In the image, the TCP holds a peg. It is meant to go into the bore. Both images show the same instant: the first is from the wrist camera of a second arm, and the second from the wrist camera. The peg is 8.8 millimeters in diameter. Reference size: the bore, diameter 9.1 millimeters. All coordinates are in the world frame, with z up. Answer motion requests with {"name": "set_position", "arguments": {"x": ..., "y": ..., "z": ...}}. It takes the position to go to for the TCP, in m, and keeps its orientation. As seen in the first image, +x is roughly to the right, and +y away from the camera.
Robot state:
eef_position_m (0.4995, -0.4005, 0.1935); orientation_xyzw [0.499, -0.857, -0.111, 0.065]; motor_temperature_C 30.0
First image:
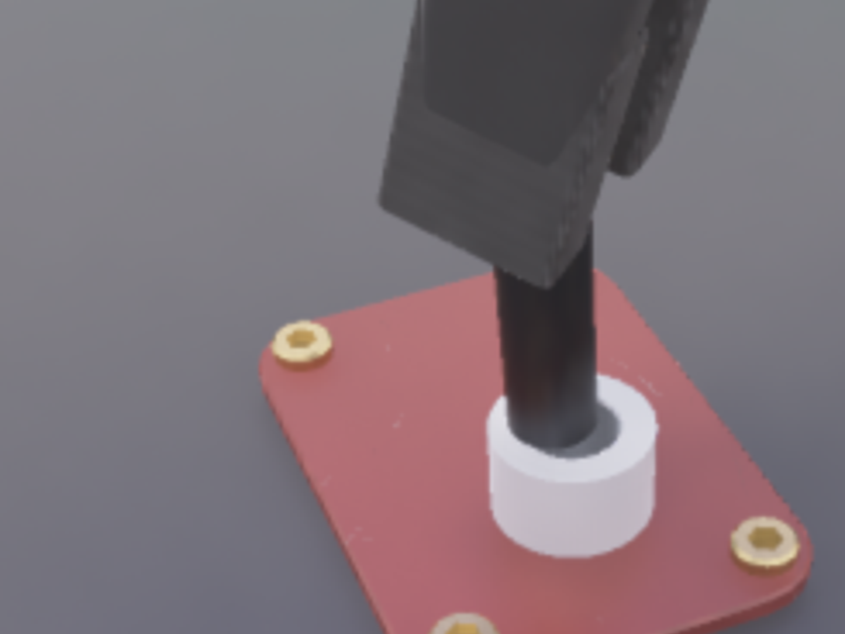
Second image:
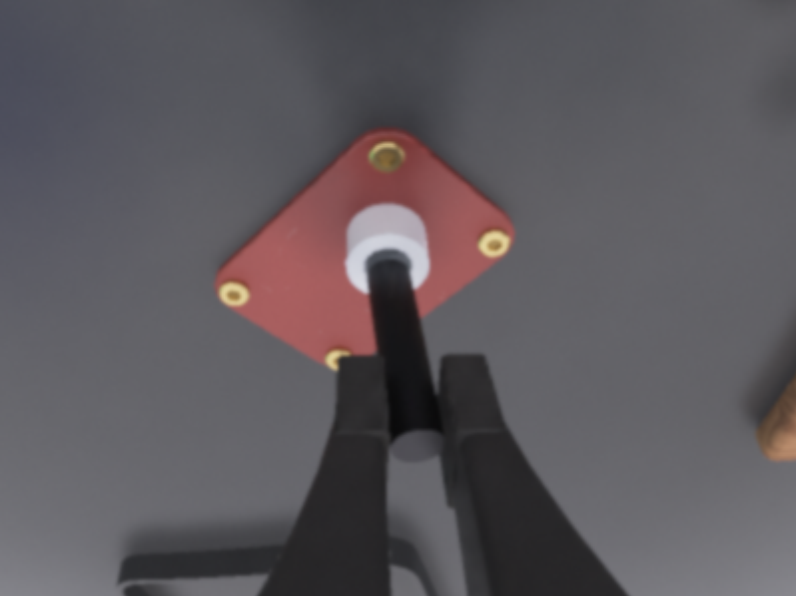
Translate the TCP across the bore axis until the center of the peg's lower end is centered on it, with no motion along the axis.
{"name": "set_position", "arguments": {"x": 0.5013, "y": -0.4013, "z": 0.1935}}
